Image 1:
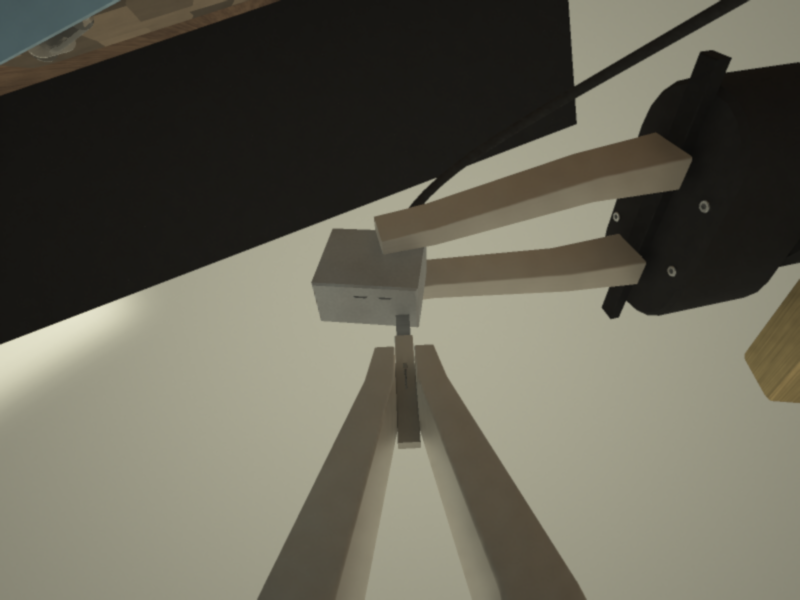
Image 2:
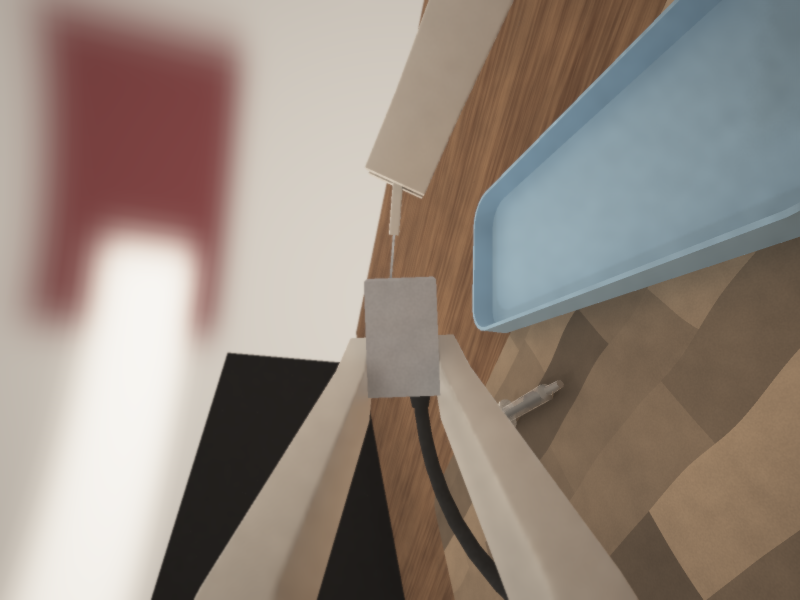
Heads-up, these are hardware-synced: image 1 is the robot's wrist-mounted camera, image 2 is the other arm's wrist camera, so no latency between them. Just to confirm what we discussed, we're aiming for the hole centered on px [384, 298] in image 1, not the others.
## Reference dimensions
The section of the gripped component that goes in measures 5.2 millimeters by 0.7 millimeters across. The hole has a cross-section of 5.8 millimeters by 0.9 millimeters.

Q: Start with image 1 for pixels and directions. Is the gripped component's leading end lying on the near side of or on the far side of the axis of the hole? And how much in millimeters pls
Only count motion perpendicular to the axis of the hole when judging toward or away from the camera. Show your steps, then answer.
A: Image 1: tip at (402, 315), hole at (384, 298)
Image 2: tip at (390, 277), hole at (415, 279)
Let g be the gap along the axis, d the offset away from image 1's camera, and s the offset to the right in image 1
s ≈ 7.8 mm
In image 1 it looks 4.7 mm out along the axis: 0.72 g + 0.7 d - 0.02 s = 4.7
In image 2 it looks -7.6 mm across the axis (right is positive): -0.99 d - 0.16 s = -7.6
Solving: g = 0.5 mm, d = 6.4 mm
Answer: far side, 6.4 mm
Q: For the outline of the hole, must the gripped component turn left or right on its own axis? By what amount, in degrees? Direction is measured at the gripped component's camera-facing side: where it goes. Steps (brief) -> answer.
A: Across its tip, its midline runs from (395, 315) to (409, 314)
Matched to the hole, that would run from (395, 315) to (409, 314)
So it's rolled about 0°
Answer: 0 deg
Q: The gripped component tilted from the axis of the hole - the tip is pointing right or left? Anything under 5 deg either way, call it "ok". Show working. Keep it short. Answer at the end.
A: Tip at (402, 315)
50 mm back along its center line: (408, 425)
If it were straight, that would be at (381, 435)
The difference has a component of 23.4 px right
At about 3.35 px/mm, that's 23.4 / 3.35 = 7.0 mm
Its tail end leans asin(7.0 / 50) = 8° that way, so its tip points left
Answer: left
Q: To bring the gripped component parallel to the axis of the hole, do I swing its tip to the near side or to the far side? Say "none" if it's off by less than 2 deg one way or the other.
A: near side
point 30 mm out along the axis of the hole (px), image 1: (370, 363)
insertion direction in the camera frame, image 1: [0.13, -0.70, 0.70]
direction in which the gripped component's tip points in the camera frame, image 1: [-0.03, -0.62, 0.79]
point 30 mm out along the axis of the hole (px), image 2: (412, 185)
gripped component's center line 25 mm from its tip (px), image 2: (397, 193)
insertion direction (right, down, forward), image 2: [0.04, 1.00, 0.00]
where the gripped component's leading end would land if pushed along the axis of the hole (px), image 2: (390, 279)
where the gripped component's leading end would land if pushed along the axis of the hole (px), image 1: (402, 314)
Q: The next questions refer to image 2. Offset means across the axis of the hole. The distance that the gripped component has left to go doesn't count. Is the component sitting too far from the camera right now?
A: No
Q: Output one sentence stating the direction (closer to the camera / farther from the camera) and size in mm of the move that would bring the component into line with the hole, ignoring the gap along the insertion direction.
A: Move it 6.5 mm farther from the camera.
